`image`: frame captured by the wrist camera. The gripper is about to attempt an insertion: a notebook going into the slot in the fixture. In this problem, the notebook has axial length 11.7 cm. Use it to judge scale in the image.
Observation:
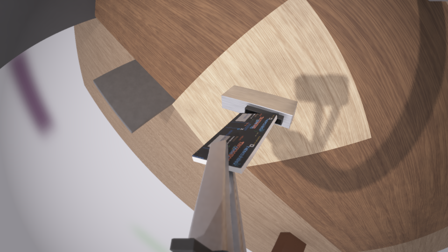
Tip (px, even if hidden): [257, 115]
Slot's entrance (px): [262, 116]
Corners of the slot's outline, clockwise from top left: [245, 109], [281, 120], [280, 124], [245, 113]
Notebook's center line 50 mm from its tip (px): [243, 131]
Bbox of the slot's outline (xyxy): [245, 109, 281, 124]
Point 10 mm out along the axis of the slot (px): [260, 120]
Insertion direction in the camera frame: [0.53, -0.55, 0.65]
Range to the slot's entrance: 25.7 cm
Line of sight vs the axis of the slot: 38°
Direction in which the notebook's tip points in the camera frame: [0.52, -0.45, 0.72]
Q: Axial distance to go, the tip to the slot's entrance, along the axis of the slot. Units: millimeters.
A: Hard to tell at this size: roughly 4 to 30 mm. A closer look would help.
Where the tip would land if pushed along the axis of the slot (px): [260, 112]
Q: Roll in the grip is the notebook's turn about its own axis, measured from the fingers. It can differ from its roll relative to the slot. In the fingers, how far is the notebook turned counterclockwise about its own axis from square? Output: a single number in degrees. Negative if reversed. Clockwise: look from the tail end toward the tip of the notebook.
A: -4
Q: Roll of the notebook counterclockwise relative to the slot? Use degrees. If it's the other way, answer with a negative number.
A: 15
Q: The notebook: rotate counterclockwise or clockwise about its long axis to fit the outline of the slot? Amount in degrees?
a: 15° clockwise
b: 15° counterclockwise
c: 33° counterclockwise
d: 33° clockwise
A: a
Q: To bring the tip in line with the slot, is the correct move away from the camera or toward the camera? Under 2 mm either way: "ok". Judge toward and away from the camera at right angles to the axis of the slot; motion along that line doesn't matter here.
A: Away
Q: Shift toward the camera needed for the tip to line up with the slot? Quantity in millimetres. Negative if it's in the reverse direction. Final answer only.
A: -4.2
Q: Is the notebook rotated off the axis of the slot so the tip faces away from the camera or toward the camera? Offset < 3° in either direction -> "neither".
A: Away
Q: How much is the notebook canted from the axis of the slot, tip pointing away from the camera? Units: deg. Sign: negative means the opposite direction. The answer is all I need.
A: 7
